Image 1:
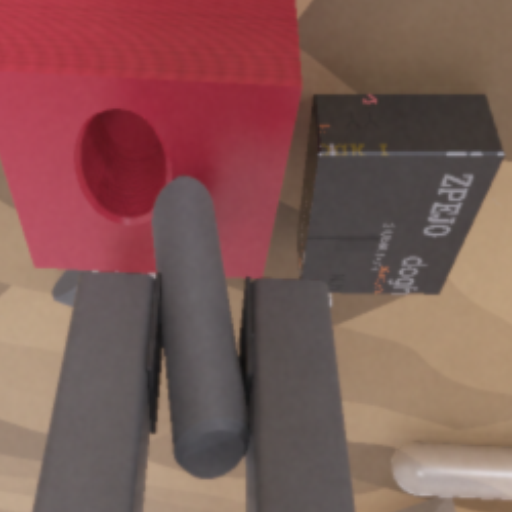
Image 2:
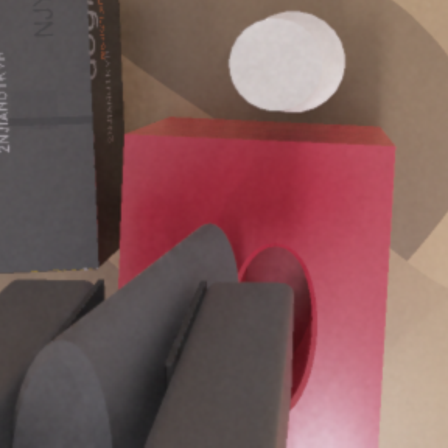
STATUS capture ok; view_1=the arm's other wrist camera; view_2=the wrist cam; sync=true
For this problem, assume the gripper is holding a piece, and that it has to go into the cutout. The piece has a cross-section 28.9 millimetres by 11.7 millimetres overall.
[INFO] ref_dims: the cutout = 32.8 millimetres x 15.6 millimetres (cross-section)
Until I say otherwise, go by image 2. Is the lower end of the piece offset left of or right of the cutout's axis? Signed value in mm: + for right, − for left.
-12.7

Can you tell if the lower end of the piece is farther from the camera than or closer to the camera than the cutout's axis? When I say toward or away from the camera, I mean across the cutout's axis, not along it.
Closer

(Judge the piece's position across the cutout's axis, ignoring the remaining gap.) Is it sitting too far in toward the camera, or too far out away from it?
Too far in toward the camera

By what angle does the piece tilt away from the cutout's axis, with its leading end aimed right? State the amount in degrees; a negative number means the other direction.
9.1

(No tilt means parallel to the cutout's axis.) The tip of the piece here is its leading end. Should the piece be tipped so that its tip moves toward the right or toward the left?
Its tip should move toward the left.
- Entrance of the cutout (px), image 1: (123,173)
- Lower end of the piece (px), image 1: (182,217)
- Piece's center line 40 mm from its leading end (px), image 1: (211,439)
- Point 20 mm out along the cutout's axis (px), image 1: (109,270)
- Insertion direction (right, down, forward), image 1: [0.04, -0.77, 0.64]
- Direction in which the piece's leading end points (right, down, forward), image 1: [-0.13, -0.77, 0.62]
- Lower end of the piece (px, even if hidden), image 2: (210,299)
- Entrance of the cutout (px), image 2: (271,332)
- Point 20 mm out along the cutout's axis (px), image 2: (258,401)
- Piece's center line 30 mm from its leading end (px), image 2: (119,406)
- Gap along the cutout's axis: 3.7 mm
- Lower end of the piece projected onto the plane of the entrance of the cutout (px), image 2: (214,290)
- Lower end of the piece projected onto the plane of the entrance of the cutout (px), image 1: (183,200)
